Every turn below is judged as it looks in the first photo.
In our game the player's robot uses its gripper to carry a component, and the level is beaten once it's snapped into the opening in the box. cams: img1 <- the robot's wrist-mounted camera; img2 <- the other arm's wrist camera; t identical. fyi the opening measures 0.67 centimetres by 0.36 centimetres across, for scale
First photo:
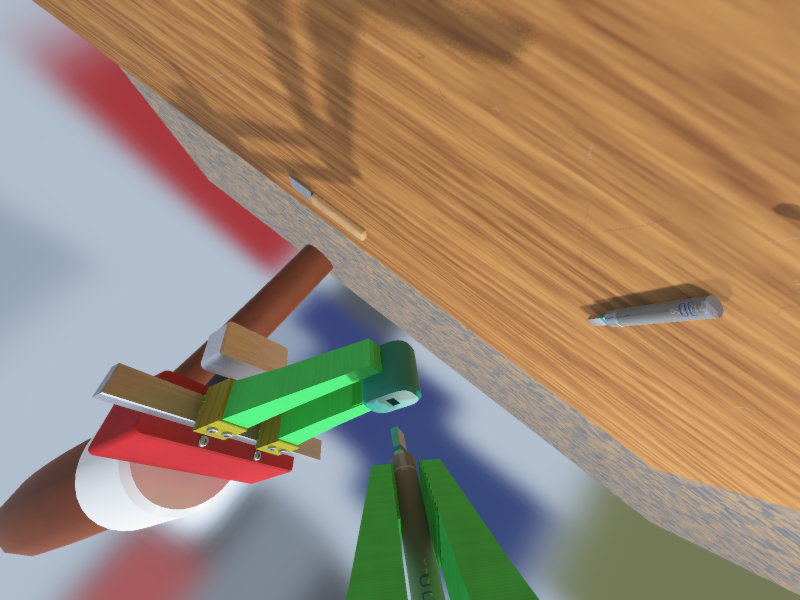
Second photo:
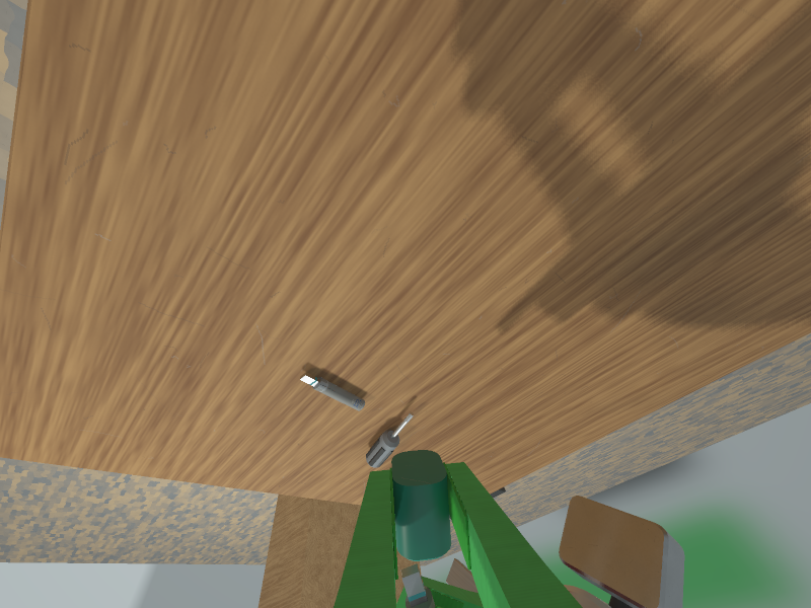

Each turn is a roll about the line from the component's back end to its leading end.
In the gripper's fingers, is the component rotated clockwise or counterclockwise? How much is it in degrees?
Counterclockwise, 28°

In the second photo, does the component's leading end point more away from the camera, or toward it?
Toward
